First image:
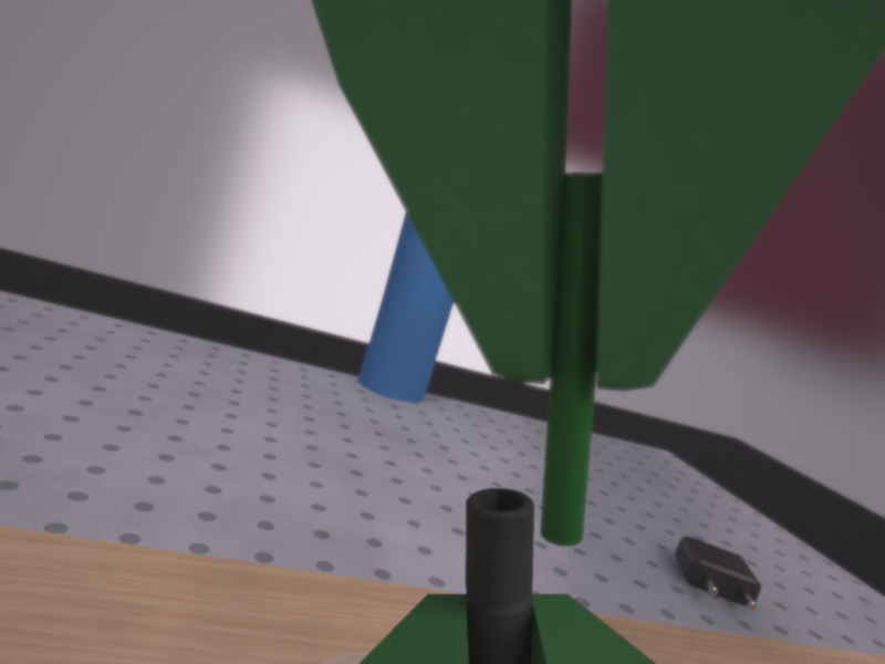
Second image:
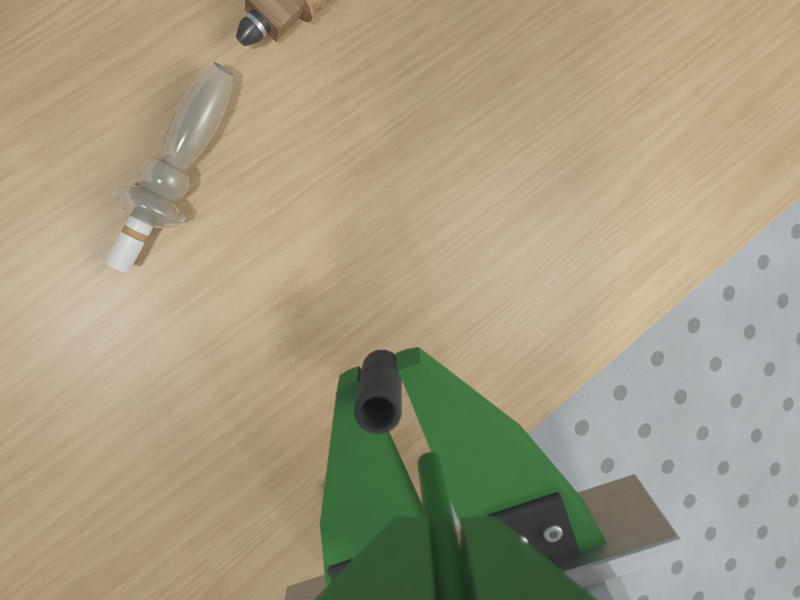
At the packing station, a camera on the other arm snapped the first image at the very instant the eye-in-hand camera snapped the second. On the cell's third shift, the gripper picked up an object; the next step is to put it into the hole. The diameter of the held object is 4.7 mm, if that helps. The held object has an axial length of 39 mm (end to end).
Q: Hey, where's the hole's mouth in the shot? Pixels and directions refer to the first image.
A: (500, 500)
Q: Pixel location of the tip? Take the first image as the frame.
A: (561, 534)
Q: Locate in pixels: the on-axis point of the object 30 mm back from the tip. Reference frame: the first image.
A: (581, 262)
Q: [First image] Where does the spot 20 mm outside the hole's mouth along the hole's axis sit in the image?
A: (502, 349)
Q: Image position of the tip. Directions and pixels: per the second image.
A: (429, 462)
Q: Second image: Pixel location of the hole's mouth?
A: (377, 412)
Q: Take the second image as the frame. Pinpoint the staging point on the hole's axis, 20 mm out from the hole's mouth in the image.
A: (372, 472)
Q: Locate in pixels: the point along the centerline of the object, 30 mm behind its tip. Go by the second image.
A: (451, 592)
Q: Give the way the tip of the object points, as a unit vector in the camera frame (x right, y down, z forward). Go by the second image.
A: [-0.05, -0.30, 0.95]
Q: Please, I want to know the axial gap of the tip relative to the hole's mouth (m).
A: 0.0014 m
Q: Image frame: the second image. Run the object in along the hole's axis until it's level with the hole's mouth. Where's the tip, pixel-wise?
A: (429, 458)
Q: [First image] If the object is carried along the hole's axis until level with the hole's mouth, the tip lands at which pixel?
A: (561, 546)
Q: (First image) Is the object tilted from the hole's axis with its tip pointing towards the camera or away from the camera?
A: Away
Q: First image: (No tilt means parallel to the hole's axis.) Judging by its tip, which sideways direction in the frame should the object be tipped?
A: Right
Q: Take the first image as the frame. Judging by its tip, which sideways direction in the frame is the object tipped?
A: Left
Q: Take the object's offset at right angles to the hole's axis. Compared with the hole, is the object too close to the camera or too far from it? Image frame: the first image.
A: Too close
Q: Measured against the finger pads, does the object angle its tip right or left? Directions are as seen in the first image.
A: Left
